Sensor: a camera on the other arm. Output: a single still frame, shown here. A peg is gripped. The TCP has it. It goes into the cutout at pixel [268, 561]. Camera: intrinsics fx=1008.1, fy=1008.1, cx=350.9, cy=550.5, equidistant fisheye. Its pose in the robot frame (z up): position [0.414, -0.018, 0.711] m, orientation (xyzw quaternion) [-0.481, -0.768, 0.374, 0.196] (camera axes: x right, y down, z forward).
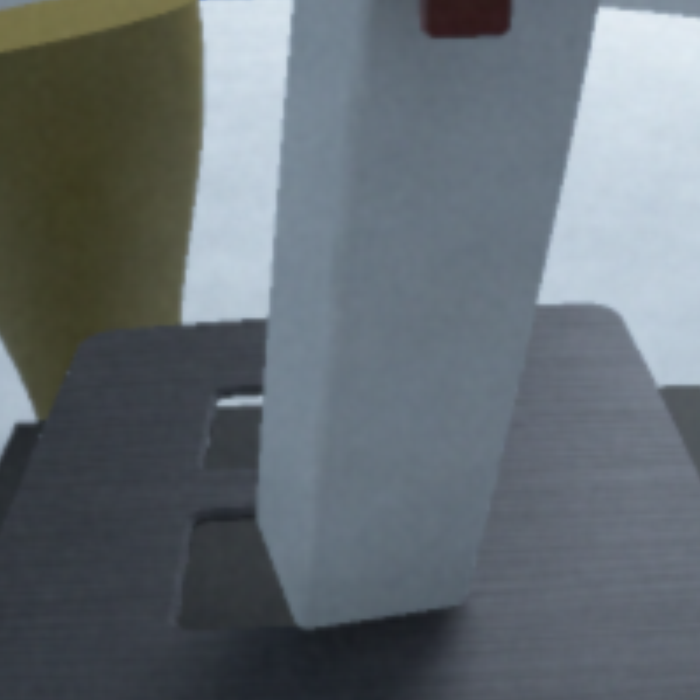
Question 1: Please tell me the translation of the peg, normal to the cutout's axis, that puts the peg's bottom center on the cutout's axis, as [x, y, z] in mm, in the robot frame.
[3.9, -13.5, 0.0]
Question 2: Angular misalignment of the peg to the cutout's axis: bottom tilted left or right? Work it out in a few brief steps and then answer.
Bottom at [359, 555]
50 mm back along its center line: [403, 239]
If it were straight, that would be at [335, 234]
The difference has a component of 66.3 px right
At about 8.42 px/mm, that's 66.3 / 8.42 = 7.9 mm
Its back end leans asin(7.9 / 50) = 9° that way, so its bottom points left
Answer: Left
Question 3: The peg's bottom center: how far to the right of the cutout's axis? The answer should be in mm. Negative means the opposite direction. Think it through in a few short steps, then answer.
Bottom at [359, 555], cutout at [268, 561]
Gap along the axis ≈ 2.8 mm
Pushed straight in, it lands at [360, 569]
Its miss has a component of 89.8 px right
Scale that way ≈ 6.68 px/mm
Offset = 89.8 / 6.68 = 13.4 mm
Answer: 13.4
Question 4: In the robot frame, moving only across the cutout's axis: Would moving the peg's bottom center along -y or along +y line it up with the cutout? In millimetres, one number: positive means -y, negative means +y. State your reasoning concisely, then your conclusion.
Move right ≈ -13.4 mm, along [-0.55, 0.84, 0.00]
Move to the far side ≈ 4.1 mm, along [-0.84, -0.55, 0.00]
y: -13.4 × 0.84 + 4.1 × -0.55 = -13.5 mm
Answer: 13.5
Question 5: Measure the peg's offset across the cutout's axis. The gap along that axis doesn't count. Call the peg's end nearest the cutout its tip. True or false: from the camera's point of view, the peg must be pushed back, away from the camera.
True
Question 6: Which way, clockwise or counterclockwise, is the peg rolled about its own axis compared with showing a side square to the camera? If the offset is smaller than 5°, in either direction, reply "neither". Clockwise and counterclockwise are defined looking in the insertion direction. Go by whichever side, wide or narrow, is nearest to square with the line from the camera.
Counterclockwise
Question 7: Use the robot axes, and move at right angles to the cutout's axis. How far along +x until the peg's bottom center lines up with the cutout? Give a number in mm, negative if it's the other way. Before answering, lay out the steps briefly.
Move right ≈ -13.4 mm, along [-0.55, 0.84, 0.00]
Move to the far side ≈ 4.1 mm, along [-0.84, -0.55, 0.00]
x: -13.4 × -0.55 + 4.1 × -0.84 = 3.9 mm
Answer: 3.9
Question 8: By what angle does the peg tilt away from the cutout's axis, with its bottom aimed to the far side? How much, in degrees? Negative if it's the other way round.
2
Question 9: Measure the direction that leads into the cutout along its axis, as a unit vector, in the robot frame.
[0.00, 0.00, -1.00]
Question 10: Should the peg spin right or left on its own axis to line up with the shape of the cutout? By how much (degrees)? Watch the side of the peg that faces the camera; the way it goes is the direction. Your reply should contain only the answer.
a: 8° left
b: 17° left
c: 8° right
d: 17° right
b
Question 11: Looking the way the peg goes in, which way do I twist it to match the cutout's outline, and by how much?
Clockwise, 17°
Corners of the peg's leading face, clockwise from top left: [253, 511], [410, 492], [471, 602], [298, 630]
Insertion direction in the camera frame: [0.06, 0.76, 0.64]
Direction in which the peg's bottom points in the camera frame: [-0.10, 0.75, 0.66]
